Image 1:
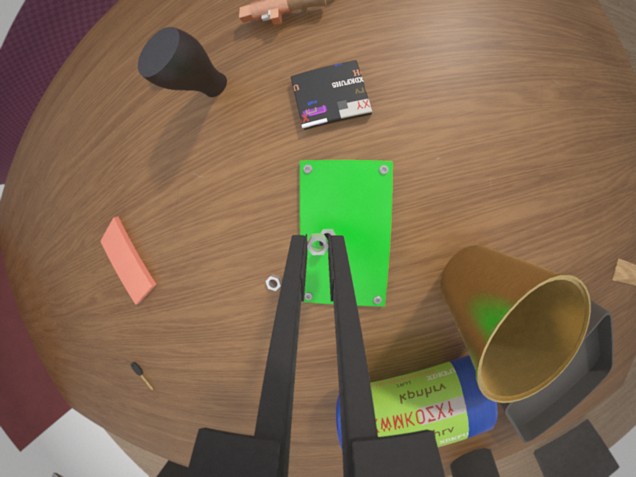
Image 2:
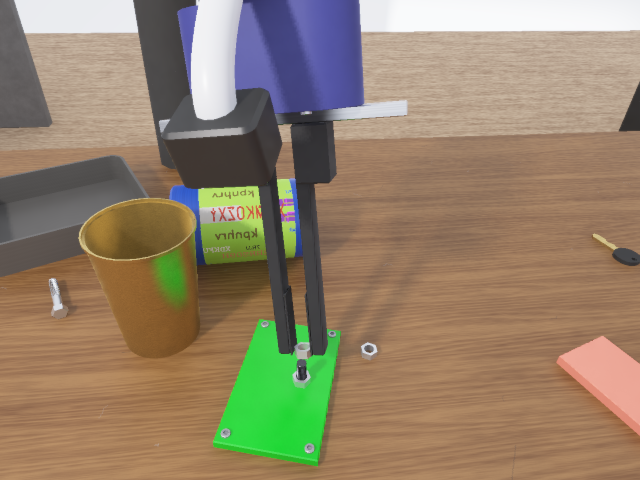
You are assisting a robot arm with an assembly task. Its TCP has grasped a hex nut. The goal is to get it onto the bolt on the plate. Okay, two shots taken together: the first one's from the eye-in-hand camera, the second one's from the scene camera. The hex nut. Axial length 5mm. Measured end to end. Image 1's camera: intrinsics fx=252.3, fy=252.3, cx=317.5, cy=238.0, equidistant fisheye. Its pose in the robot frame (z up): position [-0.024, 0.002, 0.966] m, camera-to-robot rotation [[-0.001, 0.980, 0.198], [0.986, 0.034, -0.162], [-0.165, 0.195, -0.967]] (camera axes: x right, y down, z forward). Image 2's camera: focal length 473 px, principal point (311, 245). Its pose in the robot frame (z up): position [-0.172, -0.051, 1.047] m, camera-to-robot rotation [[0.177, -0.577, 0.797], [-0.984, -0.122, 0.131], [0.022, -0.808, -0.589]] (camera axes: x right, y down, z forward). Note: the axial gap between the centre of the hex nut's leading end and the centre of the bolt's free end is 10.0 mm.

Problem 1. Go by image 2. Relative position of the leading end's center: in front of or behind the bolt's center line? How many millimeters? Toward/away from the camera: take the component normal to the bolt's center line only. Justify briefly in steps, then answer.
Image 2: leading end at (304, 354), bolt at (301, 362)
Image 1: leading end at (317, 241), bolt at (324, 242)
Let g be the gap along the axis, d the offset away from image 2's camera, and s the offset to the right in image 2
s ≈ 1.4 mm
In image 2 it looks 4.3 mm out along the axis: 0.64 g + 0.77 d = 4.3
In image 1 it looks -3.0 mm across the axis (right is positive): 0.68 d - 0.73 s = -3.0
Solving: g = 10.2 mm, d = -2.9 mm
Answer: in front, 2.9 mm
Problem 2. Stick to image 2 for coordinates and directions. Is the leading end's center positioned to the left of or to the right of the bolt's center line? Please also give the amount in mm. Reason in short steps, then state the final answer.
Leading end at (304, 354), bolt at (301, 362)
Gap along the axis ≈ 10.0 mm
Pushed straight on, it lands at (304, 366)
Its miss has a component of 2.4 px to the right
Scale that way ≈ 1.73 px/mm
Offset = 2.4 / 1.73 = 1.4 mm
Answer: right, 1.4 mm
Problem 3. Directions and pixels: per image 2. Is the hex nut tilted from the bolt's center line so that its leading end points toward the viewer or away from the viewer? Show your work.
If it were straight, the hex nut would be seen about 41° from end-on
It's seen about 58° from end-on
Its tail end leans 58 - 41 = 17° away from the viewer, so its leading end points toward the viewer
Answer: toward
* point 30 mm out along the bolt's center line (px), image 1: (314, 256)
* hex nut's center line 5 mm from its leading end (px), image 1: (317, 246)
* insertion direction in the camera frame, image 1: [0.17, -0.20, 0.97]
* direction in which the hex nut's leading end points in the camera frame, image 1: [0.00, -0.45, 0.89]
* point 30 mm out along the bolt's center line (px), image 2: (302, 325)
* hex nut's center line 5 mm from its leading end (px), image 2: (303, 347)
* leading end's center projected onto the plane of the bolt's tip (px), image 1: (320, 238)
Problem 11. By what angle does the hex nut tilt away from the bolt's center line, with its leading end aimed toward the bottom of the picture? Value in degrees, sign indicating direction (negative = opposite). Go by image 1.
-15
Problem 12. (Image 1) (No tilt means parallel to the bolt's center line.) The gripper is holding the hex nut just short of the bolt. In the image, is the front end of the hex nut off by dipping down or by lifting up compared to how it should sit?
up
